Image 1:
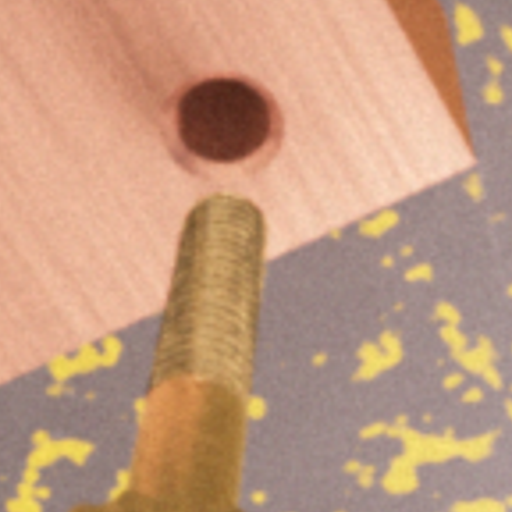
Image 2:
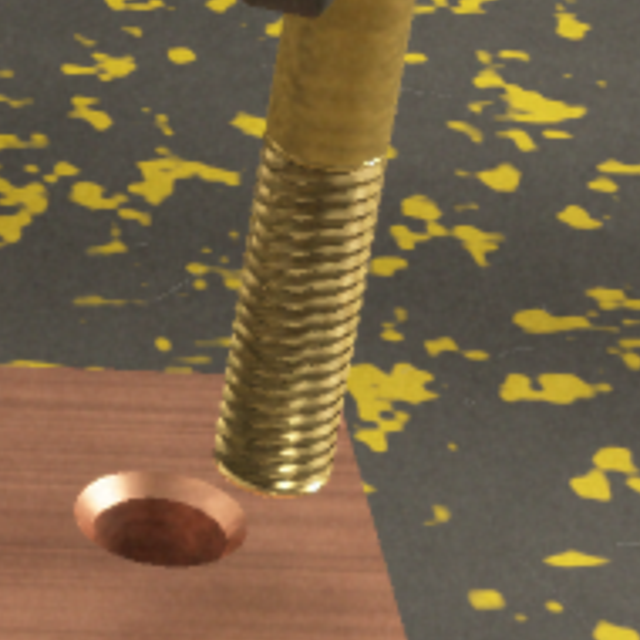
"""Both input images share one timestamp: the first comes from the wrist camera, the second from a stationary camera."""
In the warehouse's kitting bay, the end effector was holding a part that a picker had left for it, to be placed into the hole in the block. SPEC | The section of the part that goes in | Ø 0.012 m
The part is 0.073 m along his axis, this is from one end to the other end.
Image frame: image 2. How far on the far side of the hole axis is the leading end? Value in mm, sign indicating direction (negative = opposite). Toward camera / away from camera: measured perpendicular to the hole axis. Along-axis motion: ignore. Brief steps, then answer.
Image 2: leading end at (271, 466), hole at (161, 518)
Image 1: leading end at (226, 226), hole at (222, 127)
Let g be the gap along the axis, d the offset away from image 2's camera, and s the offset to the right in image 2
s ≈ 10.1 mm
In image 2 it looks 6.4 mm out along the axis: 0.84 g + 0.54 d - 0.01 s = 6.4
In image 1 it looks 2.7 mm across the axis (right is positive): 0.89 d + 0.46 s = 2.7
Solving: g = 9.1 mm, d = -2.2 mm
=> -2.2
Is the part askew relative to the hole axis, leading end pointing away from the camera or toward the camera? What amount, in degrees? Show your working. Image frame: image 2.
If it were straight, the part would be seen about 58° from end-on
It's seen about 57° from end-on
Its rear end leans 58 - 57 = 1° toward the camera, so its leading end points away from the camera
=> away, 1°
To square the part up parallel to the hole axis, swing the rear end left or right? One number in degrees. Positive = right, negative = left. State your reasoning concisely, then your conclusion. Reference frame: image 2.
Leading end at (271, 466)
30 mm back along its center line: (315, 203)
If it were straight, that would be at (307, 198)
The difference has a component of 9.2 px right
At about 10.66 px/mm, that's 9.2 / 10.66 = 0.9 mm
Its rear end leans asin(0.9 / 30) = 2° that way, so its leading end points left
=> -2
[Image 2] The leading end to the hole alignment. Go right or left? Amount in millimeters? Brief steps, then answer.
Leading end at (271, 466), hole at (161, 518)
Gap along the axis ≈ 9.1 mm
Pushed straight in, it lands at (260, 543)
Its miss has a component of 101.9 px right
Scale that way ≈ 10.08 px/mm
Offset = 101.9 / 10.08 = 10.1 mm
=> left, 10.1 mm
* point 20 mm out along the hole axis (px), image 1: (209, 202)
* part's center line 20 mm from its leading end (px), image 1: (210, 320)
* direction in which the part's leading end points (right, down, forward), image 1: [0.02, -0.36, 0.93]
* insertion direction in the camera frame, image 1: [0.00, -0.33, 0.95]
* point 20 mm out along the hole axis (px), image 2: (181, 346)
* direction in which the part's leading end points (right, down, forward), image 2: [-0.08, 0.88, 0.48]
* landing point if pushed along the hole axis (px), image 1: (230, 192)
